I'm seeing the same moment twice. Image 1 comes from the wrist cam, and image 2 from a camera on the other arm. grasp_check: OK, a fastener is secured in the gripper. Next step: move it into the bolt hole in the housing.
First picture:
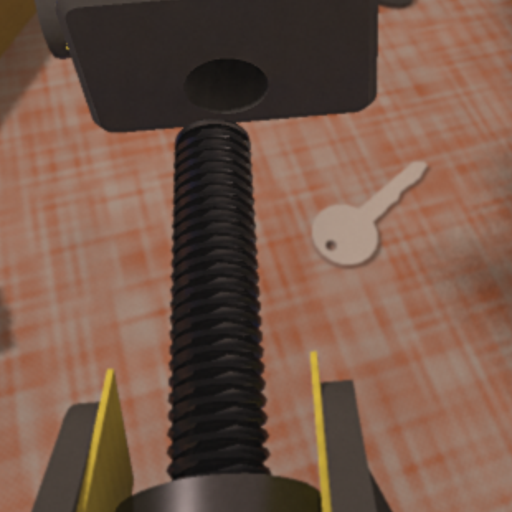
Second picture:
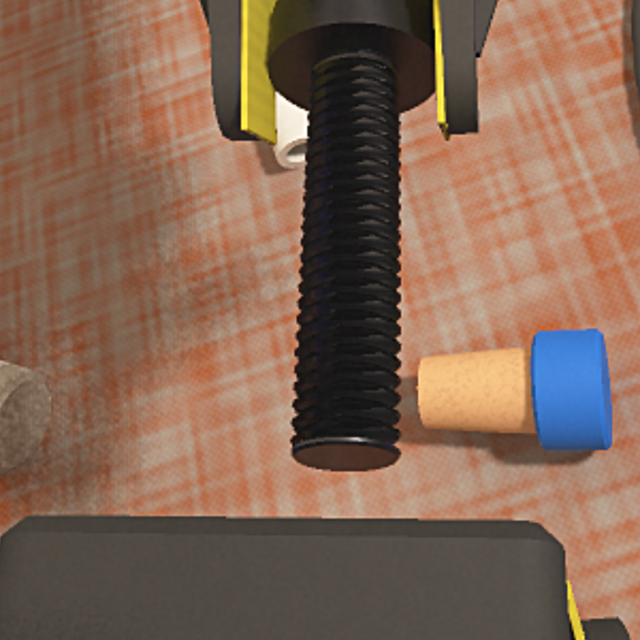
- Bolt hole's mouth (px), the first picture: [226, 87]
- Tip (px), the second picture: [345, 458]
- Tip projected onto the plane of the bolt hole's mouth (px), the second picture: [341, 559]
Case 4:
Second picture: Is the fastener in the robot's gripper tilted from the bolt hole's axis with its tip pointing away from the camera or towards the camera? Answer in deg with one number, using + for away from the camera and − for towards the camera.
-1
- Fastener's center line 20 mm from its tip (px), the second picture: [350, 247]
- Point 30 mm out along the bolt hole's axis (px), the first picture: [228, 303]
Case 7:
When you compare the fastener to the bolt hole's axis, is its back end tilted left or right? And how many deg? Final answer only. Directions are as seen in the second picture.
1 deg left
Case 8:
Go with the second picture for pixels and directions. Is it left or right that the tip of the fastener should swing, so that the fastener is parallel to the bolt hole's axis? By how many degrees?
1 deg left
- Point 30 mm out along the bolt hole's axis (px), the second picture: [334, 226]
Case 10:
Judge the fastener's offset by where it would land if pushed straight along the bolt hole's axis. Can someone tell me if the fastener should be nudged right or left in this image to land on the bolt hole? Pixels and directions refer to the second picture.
It should be nudged left.
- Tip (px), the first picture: [212, 140]
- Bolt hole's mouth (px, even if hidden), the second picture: [317, 558]
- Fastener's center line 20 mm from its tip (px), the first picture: [215, 291]
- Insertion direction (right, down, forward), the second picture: [-0.03, 0.84, -0.55]
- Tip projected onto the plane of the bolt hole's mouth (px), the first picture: [212, 90]
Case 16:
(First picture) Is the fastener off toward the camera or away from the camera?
away from the camera
